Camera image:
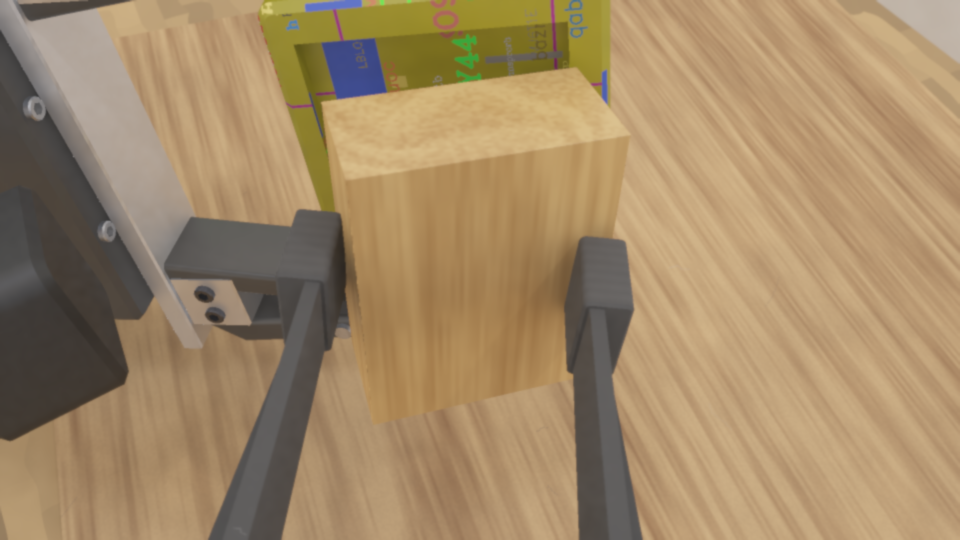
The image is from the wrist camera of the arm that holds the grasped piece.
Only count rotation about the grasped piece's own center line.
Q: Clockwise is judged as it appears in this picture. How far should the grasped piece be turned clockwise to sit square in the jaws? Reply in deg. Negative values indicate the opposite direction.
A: 4

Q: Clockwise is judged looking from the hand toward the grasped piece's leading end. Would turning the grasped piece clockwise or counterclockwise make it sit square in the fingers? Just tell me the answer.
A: clockwise
